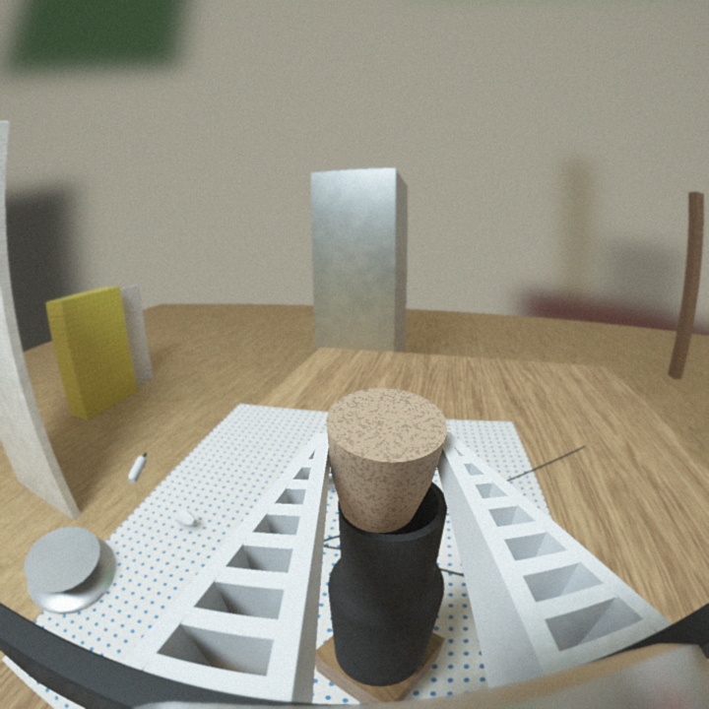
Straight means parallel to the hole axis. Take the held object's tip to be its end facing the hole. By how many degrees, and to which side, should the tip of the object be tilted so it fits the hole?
3° to the right

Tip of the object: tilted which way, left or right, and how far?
3° to the left

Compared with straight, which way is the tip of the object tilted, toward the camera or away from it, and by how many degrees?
Away from the camera, 8°

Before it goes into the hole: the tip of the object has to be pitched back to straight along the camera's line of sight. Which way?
Toward the lens

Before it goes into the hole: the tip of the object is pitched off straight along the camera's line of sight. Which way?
Away from the lens

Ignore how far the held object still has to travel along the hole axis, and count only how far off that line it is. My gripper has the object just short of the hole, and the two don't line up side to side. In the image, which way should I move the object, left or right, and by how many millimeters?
Right, 4 mm

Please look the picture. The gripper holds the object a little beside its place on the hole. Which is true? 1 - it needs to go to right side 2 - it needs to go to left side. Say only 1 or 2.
1

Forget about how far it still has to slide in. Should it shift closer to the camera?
No

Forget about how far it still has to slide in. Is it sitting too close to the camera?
Yes

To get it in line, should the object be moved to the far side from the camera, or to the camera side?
To the far side from the camera, 3 mm.
